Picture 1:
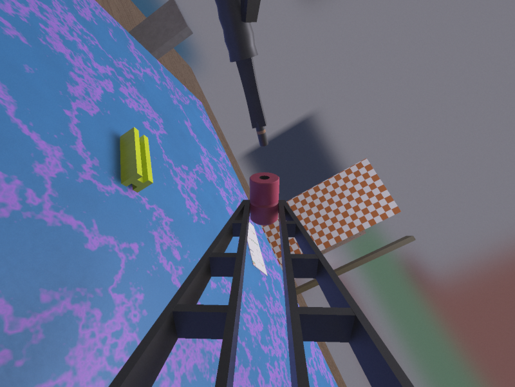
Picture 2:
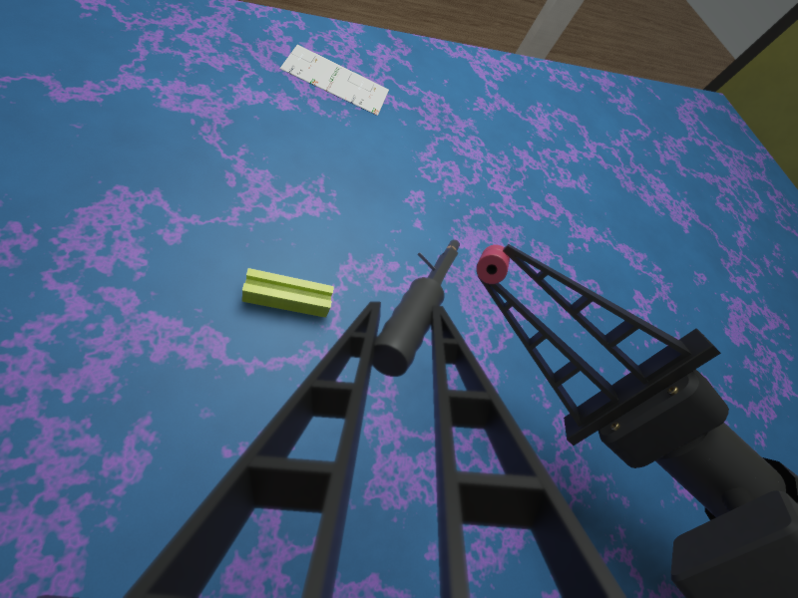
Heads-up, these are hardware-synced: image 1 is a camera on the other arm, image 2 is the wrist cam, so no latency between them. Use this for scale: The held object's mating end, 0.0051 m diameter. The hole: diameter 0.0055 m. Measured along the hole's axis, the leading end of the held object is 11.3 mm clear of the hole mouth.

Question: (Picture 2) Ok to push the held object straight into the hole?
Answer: No. Tilt the held object's tail end 4.1° to the right and 13.5° toward the top of the picture, pivoting on its tip. Move the held object 17.7 mm to the right and 14.3 mm toward the bottom of the picture. Then slide it straight in.
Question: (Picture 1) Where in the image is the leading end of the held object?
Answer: [264, 144]
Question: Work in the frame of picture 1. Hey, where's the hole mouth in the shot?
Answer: [264, 177]
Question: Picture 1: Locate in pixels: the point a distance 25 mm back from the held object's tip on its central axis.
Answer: [254, 101]
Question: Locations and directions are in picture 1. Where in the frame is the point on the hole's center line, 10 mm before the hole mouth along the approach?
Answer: [264, 159]
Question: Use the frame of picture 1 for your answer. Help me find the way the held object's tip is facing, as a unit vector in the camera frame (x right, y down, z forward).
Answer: [0.23, 0.83, 0.50]
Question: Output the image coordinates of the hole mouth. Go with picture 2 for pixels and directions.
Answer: [491, 269]
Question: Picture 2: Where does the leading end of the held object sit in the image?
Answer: [454, 244]
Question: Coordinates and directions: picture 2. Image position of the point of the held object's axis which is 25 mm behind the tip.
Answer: [441, 268]
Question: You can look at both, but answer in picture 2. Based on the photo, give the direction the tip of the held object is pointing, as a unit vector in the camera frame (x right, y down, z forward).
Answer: [0.35, -0.53, 0.78]
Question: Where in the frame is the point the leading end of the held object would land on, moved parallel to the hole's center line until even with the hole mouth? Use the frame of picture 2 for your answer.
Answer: [458, 239]
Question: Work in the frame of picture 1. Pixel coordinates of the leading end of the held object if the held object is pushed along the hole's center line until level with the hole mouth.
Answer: [263, 163]
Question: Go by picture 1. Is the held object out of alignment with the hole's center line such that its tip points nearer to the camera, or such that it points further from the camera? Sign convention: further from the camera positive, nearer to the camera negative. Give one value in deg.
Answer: 5.6
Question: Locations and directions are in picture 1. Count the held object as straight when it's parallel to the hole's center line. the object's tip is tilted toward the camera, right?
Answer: no
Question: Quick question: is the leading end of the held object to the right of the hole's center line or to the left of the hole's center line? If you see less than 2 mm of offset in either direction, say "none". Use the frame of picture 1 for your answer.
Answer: none
